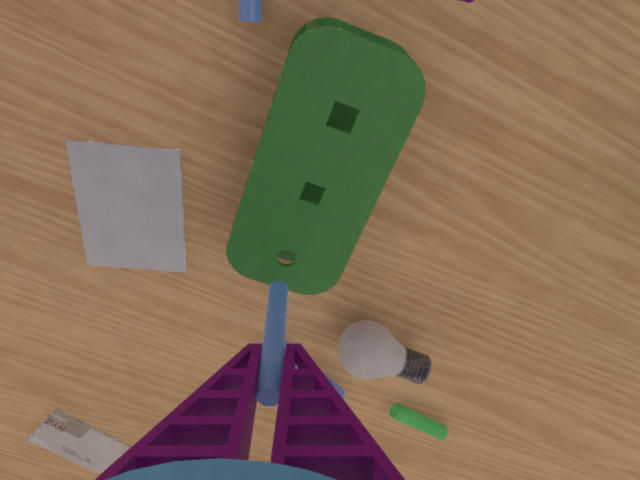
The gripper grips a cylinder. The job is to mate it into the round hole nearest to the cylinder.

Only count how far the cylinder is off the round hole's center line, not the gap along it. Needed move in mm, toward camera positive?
7.6 mm

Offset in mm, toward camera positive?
-7.6 mm

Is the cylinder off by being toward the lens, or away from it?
Away from the lens, 7.6 mm.

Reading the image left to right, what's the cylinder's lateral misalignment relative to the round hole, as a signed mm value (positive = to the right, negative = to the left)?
-1.7 mm

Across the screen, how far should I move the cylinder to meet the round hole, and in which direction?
1.7 mm to the right

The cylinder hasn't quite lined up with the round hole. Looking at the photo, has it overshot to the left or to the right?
It has overshot to the left.
